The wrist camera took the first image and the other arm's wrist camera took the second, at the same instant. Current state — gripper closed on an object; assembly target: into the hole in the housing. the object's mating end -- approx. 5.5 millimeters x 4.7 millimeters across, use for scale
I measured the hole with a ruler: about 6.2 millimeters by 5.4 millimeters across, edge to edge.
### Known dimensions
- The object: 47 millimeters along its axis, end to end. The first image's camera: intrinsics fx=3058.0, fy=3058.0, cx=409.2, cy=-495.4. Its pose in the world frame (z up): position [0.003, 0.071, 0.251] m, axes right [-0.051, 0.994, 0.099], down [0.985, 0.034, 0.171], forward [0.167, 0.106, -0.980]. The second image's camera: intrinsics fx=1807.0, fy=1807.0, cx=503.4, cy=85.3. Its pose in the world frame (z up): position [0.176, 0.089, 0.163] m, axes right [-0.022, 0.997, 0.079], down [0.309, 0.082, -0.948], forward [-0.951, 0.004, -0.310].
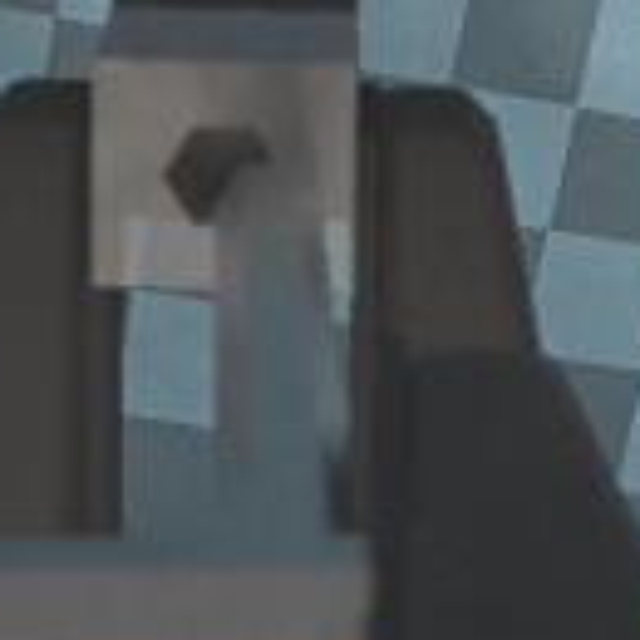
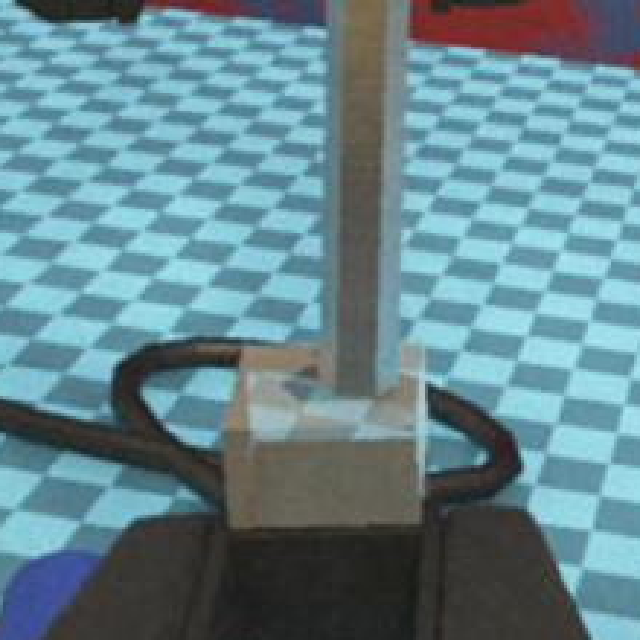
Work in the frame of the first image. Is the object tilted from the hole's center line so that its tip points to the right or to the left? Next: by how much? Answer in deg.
left, 3 degrees
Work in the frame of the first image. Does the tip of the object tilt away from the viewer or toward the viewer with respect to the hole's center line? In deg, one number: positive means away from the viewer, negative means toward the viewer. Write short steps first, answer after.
Tip at x=267, y=207
30 mm back along its center line: x=281, y=448
If it were straight, that would be at x=230, y=508
The difference has a component of 64.1 px toward the viewer
At about 22.49 px/mm, that's 64.1 / 22.49 = 2.9 mm
Its tail end leans asin(2.9 / 30) = 6° that way, so its tip points away from the viewer
So: 6
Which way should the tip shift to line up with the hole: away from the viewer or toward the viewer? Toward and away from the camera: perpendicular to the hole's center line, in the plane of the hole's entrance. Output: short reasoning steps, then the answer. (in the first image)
The first image: tip at x=267, y=207, hole at x=222, y=176
The second image: tip at x=358, y=387, hole at x=326, y=383
Let g be the gap along the axis, d the offset away from the first image's camera, and s the offset to the right in the first image
s ≈ 2.5 mm
In the first image it looks 1.2 mm out along the axis: 0.4 g + 0.92 d - 0.02 s = 1.2
In the second image it looks -0.4 mm out along the axis: 0.88 g - 0.46 d - 0.11 s = -0.4
Solving: g = 0.5 mm, d = 1.2 mm
So: toward
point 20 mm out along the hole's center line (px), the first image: x=192, y=358
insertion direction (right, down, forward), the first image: [0.01, -0.19, 0.98]
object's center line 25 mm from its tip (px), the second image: x=367, y=32
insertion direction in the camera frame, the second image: [0.02, 0.94, 0.33]
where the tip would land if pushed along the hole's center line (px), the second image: x=358, y=392
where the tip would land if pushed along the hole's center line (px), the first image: x=268, y=204
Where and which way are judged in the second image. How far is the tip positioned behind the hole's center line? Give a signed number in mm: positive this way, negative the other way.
-1.7
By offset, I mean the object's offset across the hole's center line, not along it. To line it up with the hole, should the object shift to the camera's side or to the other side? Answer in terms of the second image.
the other side
